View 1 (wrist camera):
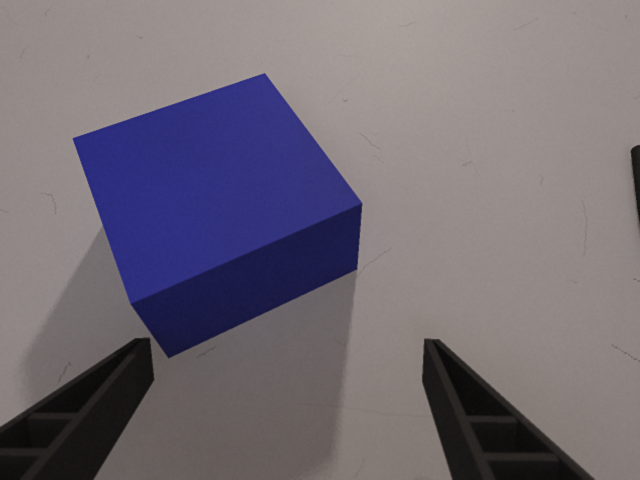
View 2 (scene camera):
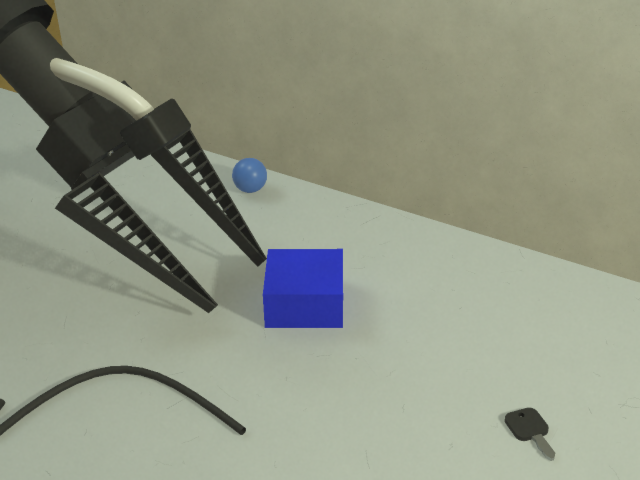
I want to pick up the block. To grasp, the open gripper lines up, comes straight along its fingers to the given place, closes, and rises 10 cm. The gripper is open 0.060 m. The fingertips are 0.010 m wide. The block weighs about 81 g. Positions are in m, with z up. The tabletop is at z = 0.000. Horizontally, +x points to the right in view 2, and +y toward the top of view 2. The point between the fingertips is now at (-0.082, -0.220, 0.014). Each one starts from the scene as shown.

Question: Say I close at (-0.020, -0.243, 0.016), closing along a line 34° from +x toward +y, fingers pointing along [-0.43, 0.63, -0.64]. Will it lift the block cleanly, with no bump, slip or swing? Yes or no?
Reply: No

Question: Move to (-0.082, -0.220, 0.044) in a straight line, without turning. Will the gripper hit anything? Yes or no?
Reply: No
